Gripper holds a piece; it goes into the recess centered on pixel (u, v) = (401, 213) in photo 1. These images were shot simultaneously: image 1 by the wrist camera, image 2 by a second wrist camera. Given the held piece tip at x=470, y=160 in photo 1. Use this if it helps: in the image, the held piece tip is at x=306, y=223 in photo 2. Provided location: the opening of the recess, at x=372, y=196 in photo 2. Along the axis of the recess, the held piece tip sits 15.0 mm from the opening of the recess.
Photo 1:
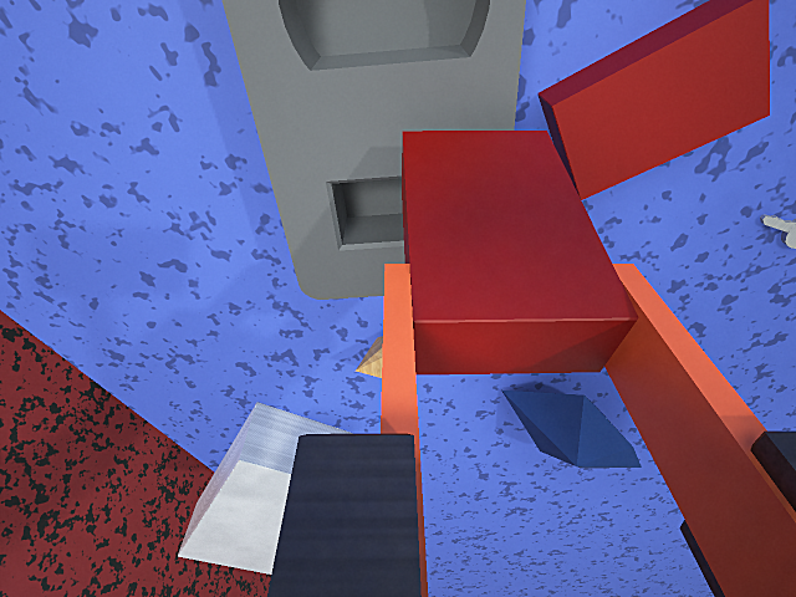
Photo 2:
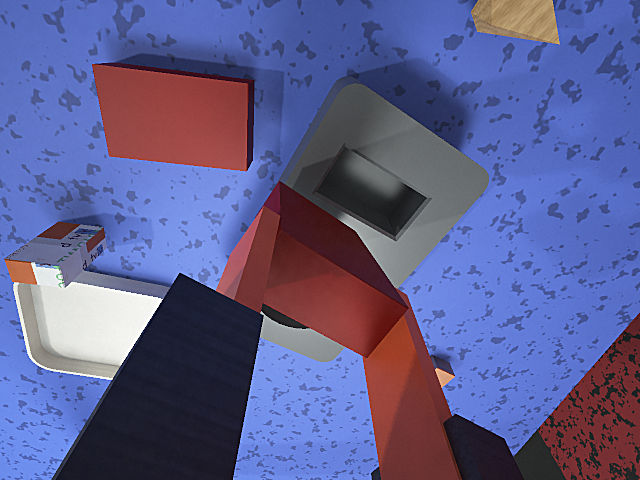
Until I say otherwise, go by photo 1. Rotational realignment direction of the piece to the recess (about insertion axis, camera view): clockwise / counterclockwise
counterclockwise
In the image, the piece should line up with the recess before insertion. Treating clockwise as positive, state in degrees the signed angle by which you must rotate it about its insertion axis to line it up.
-4.5°
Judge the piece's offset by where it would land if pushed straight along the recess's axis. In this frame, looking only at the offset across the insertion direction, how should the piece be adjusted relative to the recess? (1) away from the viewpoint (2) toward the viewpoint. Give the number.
1
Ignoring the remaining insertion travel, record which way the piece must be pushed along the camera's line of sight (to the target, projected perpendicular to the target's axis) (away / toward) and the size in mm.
Away, 22 mm
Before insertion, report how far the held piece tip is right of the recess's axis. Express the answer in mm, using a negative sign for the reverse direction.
+29
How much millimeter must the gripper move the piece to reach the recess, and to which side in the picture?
29 mm to the left
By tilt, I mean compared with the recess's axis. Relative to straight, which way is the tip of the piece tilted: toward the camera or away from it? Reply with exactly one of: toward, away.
toward
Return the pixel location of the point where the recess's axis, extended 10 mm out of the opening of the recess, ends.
x=401, y=225
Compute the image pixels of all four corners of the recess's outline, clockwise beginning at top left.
x=330, y=185, x=467, y=175, x=465, y=238, x=341, y=247
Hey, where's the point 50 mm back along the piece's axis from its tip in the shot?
x=495, y=263
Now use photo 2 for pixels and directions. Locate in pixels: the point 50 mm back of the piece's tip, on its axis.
x=317, y=263
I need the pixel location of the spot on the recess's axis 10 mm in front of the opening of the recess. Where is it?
x=375, y=203
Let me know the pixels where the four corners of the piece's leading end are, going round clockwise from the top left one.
x=279, y=180, x=355, y=230, x=331, y=263, x=255, y=216
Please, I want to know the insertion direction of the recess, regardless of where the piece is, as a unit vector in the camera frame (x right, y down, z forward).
[-0.01, -0.49, 0.87]
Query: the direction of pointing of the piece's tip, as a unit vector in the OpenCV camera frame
[-0.12, -0.34, 0.93]
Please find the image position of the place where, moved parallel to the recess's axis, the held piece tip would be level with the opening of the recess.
x=307, y=211
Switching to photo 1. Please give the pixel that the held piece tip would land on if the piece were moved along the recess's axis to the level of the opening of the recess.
x=464, y=145
